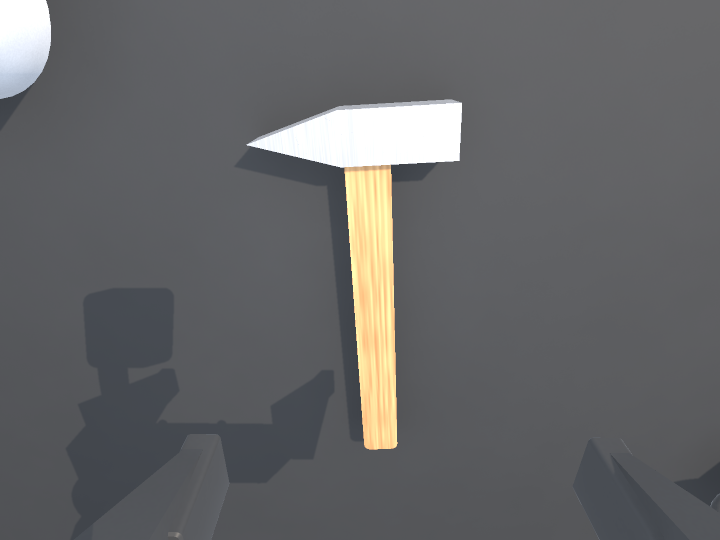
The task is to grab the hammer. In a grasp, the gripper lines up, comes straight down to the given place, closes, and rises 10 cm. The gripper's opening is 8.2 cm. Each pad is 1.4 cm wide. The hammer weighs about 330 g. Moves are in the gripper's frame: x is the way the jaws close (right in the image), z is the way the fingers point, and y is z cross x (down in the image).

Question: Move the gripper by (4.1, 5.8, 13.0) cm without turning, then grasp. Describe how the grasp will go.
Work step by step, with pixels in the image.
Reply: Open fingertips: (376, 339) and (518, 340)
Their height above the table: 0.5 cm
Way in: a finger hits the hammer at (365, 364).
Answer: A finger hits the hammer on the way in.

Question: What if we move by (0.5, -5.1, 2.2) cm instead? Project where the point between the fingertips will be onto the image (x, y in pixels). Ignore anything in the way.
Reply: (428, 220)

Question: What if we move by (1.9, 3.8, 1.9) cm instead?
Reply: (451, 493)

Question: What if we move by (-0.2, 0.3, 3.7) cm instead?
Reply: (384, 368)
